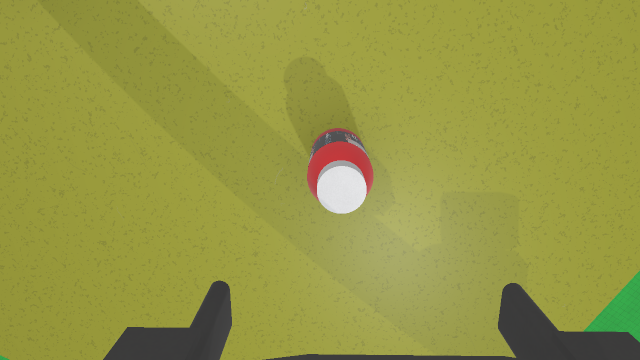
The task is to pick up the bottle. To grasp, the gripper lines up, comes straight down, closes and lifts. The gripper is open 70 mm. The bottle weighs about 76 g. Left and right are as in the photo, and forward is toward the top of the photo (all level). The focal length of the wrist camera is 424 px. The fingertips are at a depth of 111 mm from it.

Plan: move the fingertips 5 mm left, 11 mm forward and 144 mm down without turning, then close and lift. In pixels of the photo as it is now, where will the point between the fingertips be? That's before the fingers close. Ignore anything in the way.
[335, 151]

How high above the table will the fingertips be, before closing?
78 mm

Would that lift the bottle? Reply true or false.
false

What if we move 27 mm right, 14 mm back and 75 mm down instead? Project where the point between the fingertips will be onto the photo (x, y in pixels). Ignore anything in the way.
[411, 239]

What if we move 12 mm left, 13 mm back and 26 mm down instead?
[320, 297]

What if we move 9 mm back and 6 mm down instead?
[362, 323]

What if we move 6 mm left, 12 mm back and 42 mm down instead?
[338, 270]

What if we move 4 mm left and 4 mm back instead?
[348, 320]

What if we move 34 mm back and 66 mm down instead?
[349, 289]

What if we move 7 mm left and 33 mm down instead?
[334, 251]
